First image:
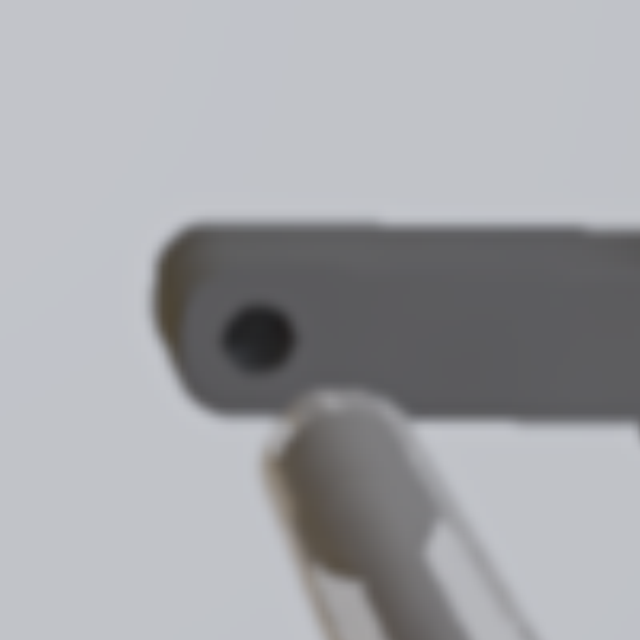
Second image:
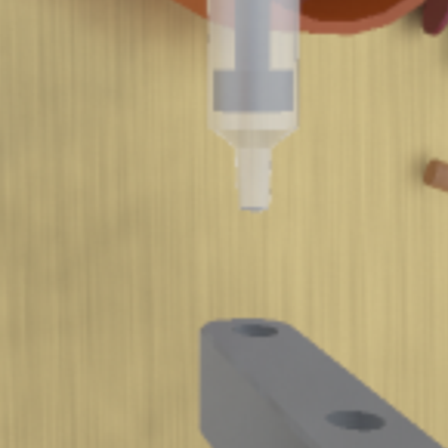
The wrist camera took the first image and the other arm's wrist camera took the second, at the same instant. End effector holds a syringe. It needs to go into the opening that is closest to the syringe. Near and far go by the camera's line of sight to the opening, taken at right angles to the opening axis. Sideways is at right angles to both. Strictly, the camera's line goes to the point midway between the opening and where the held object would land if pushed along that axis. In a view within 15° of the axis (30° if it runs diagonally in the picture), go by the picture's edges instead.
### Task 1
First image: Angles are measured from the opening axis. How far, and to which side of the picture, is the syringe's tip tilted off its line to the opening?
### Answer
1.8° to the right

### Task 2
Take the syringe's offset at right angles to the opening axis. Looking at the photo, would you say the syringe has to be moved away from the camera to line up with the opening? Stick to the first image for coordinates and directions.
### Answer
No
